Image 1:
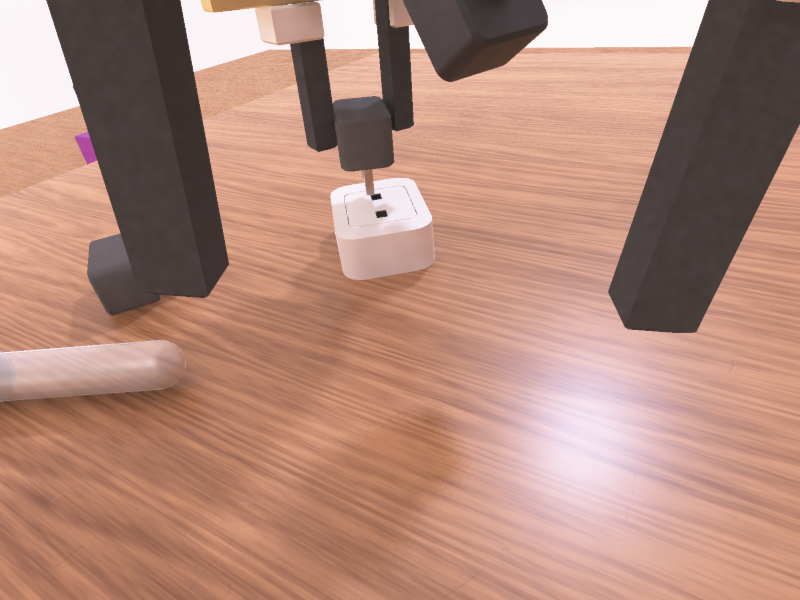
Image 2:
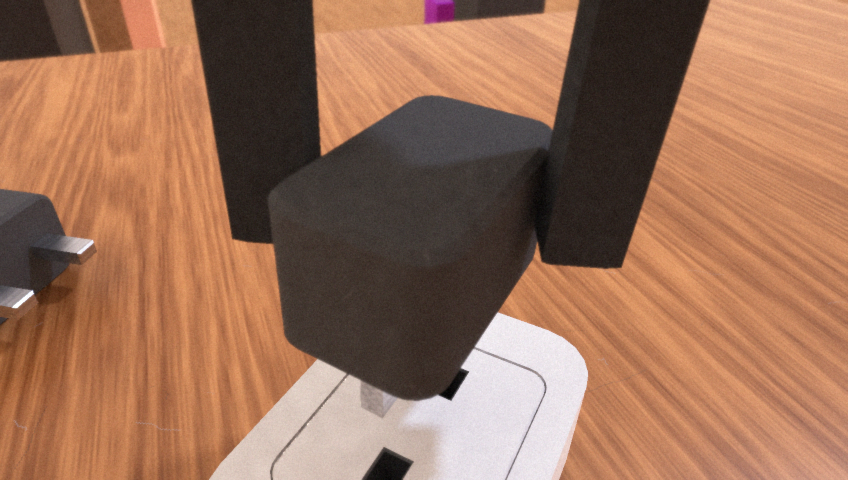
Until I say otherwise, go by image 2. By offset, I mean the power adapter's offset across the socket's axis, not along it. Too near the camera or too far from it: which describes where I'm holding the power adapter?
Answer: Too far from it.

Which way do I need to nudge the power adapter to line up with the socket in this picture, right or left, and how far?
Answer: Right, 0.7 mm

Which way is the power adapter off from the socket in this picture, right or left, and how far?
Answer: Left, 0.7 mm

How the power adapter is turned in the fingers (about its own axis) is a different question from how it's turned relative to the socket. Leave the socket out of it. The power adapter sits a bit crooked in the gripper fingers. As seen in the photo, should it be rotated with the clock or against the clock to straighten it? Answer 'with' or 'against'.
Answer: against

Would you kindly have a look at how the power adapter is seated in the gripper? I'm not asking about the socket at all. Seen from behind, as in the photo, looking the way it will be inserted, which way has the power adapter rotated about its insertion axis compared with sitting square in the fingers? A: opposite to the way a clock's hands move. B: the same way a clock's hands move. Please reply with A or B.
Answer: B

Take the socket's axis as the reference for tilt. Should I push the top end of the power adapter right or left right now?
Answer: Left

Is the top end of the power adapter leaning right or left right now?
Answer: Right

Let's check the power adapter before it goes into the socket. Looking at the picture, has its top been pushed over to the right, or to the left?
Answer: Right
